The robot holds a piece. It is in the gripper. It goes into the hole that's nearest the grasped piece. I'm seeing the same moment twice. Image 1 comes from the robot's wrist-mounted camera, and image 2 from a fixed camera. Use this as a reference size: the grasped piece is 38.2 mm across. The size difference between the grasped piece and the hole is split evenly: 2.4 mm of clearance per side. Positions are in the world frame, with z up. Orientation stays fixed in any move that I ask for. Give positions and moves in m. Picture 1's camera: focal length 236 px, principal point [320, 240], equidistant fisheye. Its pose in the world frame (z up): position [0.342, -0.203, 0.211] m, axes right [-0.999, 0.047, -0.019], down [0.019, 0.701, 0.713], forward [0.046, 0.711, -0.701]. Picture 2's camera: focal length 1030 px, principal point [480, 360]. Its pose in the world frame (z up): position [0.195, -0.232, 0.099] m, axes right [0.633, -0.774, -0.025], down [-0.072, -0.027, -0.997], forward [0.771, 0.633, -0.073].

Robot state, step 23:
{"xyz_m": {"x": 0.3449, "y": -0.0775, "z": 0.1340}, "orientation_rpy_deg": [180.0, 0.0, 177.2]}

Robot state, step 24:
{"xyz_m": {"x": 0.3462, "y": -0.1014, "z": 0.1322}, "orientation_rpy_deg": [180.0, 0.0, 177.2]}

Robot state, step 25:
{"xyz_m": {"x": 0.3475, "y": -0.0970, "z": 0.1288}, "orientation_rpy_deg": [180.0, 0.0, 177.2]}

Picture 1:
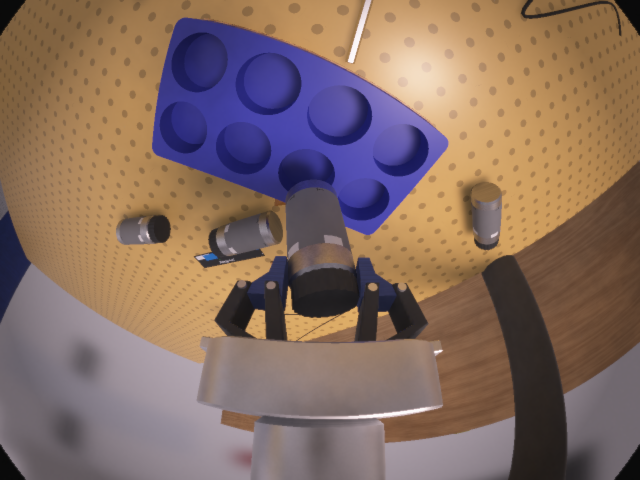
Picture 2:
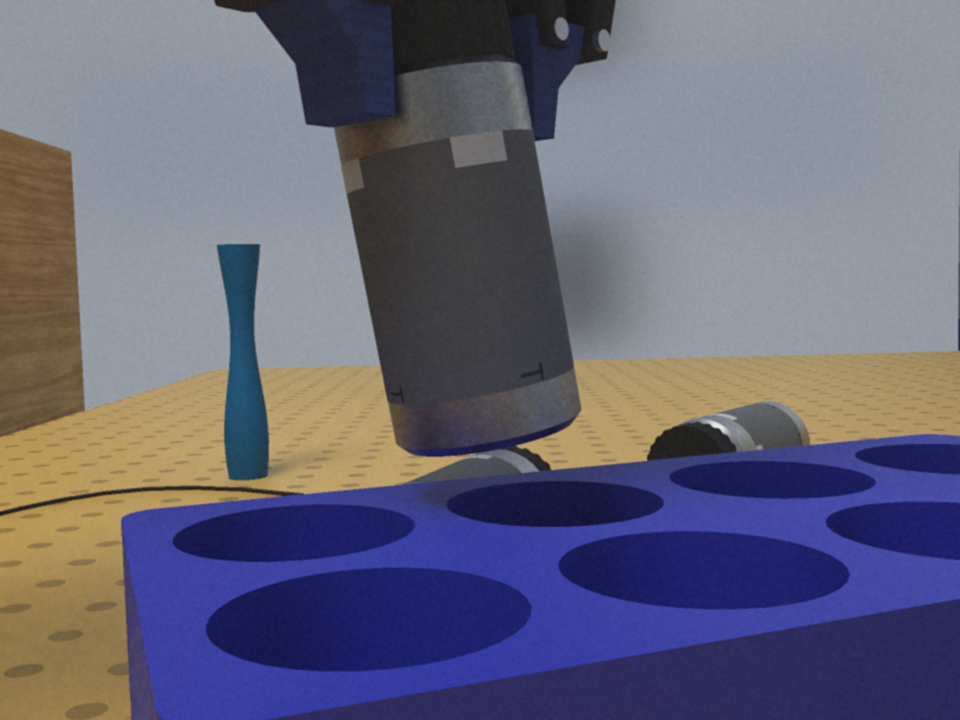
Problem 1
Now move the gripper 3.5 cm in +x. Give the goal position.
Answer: {"x": 0.3825, "y": -0.0970, "z": 0.1288}
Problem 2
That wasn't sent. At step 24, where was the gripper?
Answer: {"x": 0.3462, "y": -0.1014, "z": 0.1322}
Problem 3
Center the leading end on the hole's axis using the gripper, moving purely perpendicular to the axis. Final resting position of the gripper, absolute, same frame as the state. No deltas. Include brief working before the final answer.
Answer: Now at {"x": 0.3475, "y": -0.0970, "z": 0.1288}
Move by {"x": 0.0034, "y": -0.0132, "z": 0.0000}
x: 0.3475 + 0.0034 = 0.3509
y: -0.0970 - 0.0132 = -0.1102
z: 0.1288 + 0.0000 = 0.1288
So: {"x": 0.3509, "y": -0.1102, "z": 0.1288}
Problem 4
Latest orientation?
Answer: [180.0, 0.0, 177.2]
